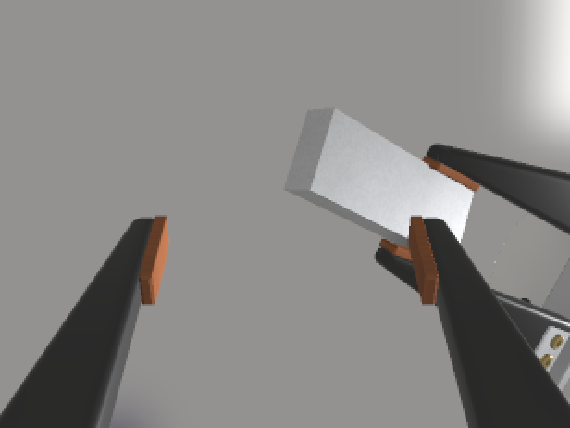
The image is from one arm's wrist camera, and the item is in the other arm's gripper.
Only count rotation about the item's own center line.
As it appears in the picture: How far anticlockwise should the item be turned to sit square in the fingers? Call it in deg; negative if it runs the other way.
-18
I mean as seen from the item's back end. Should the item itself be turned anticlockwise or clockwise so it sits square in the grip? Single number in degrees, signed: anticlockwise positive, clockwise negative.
18
